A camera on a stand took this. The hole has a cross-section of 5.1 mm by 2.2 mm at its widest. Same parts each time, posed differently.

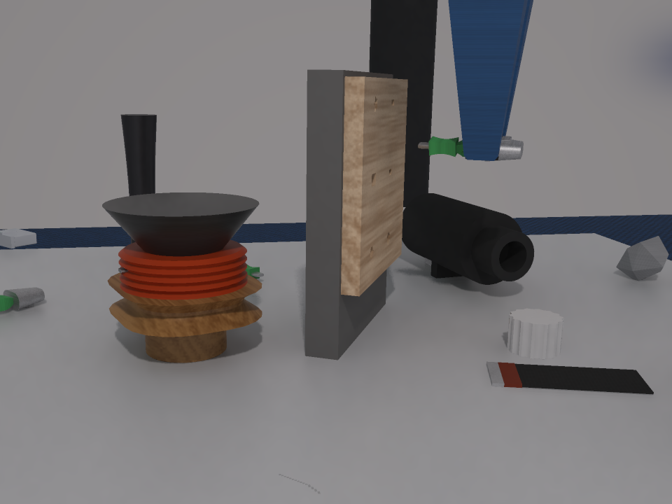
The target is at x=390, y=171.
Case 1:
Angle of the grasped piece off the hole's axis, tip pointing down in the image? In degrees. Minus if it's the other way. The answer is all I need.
-0.5
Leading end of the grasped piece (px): x=419, y=145
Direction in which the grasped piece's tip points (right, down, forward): [-0.94, -0.10, 0.33]

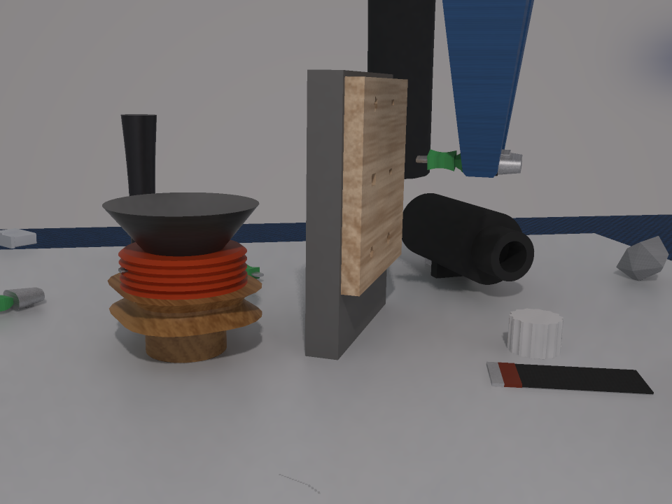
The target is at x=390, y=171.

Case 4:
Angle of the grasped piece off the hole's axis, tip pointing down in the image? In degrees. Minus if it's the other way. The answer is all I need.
0.0

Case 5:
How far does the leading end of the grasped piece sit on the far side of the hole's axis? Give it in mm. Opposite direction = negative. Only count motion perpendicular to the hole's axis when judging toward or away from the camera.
-3.7
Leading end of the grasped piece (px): x=416, y=159
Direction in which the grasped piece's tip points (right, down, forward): [-0.96, -0.08, 0.28]
